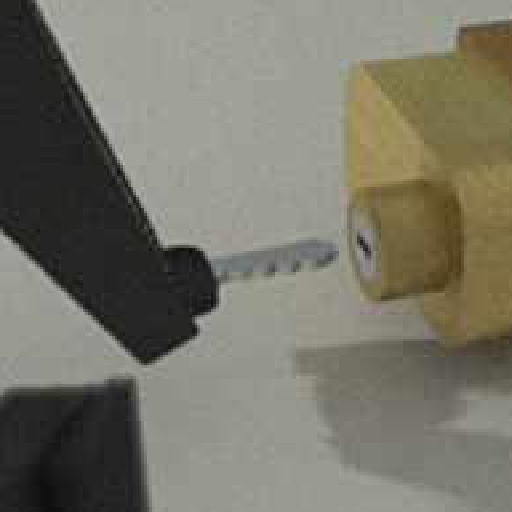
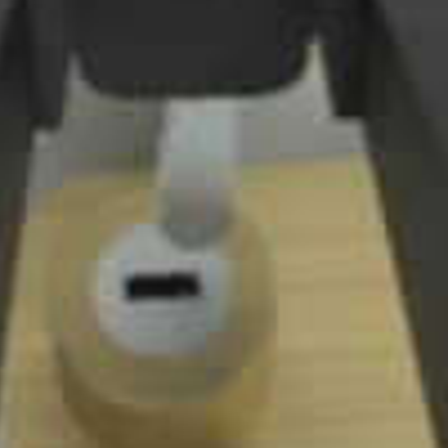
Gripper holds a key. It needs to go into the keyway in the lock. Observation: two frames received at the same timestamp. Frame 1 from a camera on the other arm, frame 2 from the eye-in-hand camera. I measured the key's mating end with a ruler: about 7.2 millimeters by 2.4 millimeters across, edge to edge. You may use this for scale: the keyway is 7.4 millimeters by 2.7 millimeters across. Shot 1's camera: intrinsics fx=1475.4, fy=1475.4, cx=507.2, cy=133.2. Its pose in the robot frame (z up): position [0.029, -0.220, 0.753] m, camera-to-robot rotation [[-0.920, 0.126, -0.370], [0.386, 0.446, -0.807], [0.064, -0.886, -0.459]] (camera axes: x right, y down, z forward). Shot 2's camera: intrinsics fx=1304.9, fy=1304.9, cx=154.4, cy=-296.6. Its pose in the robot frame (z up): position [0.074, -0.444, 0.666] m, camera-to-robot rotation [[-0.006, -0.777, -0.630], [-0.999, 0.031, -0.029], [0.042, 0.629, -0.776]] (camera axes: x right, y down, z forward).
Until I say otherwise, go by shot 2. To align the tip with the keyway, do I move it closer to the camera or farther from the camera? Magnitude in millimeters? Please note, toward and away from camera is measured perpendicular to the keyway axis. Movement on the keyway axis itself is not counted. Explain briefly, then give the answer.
Shot 2: tip at [192, 239], keyway at [161, 286]
Shot 1: tip at [335, 250], keyway at [364, 246]
Let g be the gap along the axis, d the offset away from shot 2's camera, and s the offset to the right in shot 2
s ≈ 3.1 mm
In shot 2 it looks 3.8 mm out along the axis: 0.45 g + 0.89 d - 0.02 s = 3.8
In shot 1 it looks 5.6 mm out along the axis: 0.96 g + 0.16 d + 0.24 s = 5.6
Solving: g = 4.7 mm, d = 1.9 mm
So: closer, 1.9 mm
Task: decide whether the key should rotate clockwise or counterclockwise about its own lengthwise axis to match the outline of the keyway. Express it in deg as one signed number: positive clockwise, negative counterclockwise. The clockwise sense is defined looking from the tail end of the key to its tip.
-2
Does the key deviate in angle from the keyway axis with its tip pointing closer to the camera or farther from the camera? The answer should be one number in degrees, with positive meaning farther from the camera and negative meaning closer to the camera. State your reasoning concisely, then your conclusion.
Tip at [192, 239]
30 mm back along its center line: [192, 32]
If it were straight, that would be at [185, 44]
The difference has a component of 11.6 px farther from the camera
At about 10.43 px/mm, that's 11.6 / 10.43 = 1.1 mm
Its tail end leans asin(1.1 / 30) = 2° that way, so its tip points closer to the camera
So: -2
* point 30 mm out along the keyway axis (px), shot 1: [207, 274]
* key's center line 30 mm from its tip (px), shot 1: [177, 282]
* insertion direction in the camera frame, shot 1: [0.91, -0.14, 0.39]
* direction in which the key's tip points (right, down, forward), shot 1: [0.92, -0.16, 0.36]
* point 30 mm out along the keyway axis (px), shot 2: [149, 102]
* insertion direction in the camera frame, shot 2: [0.04, 0.78, 0.63]
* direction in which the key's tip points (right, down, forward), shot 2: [0.02, 0.80, 0.60]
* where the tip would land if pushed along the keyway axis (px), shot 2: [192, 265]
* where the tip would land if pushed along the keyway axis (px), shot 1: [358, 246]
